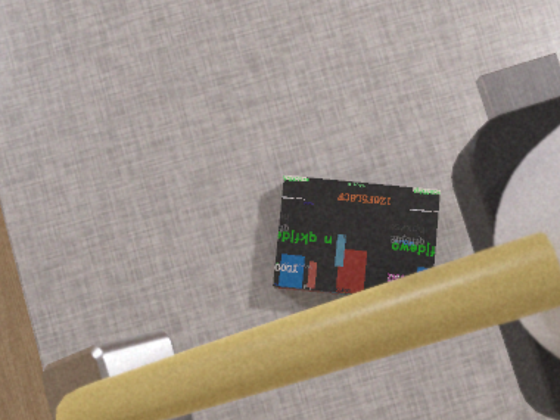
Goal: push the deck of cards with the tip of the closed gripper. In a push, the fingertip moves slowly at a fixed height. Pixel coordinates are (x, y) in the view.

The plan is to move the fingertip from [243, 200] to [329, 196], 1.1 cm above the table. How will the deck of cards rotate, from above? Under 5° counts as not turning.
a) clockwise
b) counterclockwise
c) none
a
